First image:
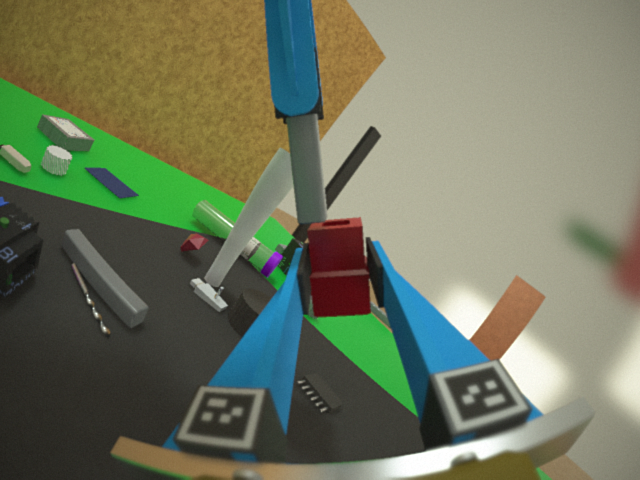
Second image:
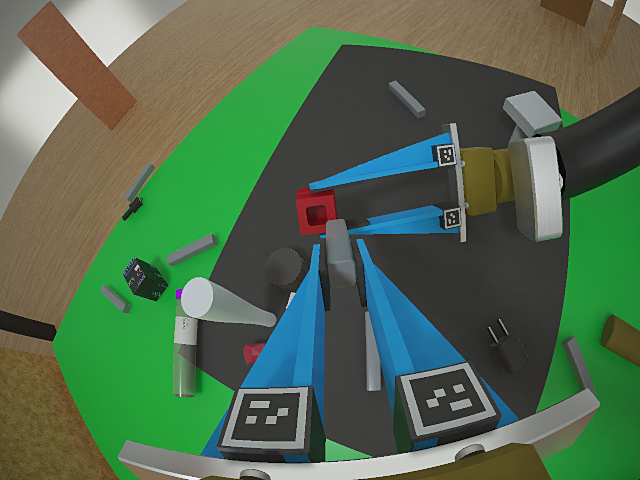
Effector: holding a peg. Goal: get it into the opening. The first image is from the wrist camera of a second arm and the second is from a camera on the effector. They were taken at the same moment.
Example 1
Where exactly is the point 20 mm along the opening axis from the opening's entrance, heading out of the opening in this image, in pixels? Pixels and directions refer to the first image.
(332, 183)
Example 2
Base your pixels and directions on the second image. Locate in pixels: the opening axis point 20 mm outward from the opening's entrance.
(315, 223)
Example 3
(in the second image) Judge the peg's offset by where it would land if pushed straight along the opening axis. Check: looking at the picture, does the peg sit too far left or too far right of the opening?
Too far right
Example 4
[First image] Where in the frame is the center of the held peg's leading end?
(313, 221)
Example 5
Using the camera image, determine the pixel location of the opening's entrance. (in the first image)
(336, 223)
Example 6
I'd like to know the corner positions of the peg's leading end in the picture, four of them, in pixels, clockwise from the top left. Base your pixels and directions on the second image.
(326, 221), (343, 219), (345, 235), (329, 237)
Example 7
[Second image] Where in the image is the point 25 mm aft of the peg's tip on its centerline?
(337, 239)
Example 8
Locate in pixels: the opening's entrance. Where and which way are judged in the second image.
(316, 215)
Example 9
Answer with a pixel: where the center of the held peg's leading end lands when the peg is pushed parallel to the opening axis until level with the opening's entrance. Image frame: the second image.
(336, 226)
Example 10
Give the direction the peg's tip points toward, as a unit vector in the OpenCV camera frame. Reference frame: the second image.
[0.01, -0.31, 0.95]
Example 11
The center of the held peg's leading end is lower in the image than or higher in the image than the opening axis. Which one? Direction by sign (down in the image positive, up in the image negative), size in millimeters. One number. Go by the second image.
+8.1
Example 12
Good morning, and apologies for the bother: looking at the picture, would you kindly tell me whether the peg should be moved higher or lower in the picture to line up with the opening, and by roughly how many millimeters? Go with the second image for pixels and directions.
Higher, by 8.1 mm
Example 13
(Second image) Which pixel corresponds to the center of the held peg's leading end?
(336, 228)
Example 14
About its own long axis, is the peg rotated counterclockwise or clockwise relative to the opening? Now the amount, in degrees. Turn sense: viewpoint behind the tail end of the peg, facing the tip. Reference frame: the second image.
Counterclockwise, 0.3°
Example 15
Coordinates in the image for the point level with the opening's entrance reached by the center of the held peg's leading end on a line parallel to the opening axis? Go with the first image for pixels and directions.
(314, 229)
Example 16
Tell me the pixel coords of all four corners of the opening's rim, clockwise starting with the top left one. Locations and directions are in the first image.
(323, 221), (349, 219), (349, 224), (321, 226)
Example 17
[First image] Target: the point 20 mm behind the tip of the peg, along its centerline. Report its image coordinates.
(308, 178)
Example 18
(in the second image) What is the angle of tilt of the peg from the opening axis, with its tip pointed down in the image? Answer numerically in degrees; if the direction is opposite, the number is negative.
0.0
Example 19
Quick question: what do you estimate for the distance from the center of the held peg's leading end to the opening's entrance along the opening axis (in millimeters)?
4.0 mm
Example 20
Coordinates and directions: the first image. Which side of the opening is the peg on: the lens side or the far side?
the lens side
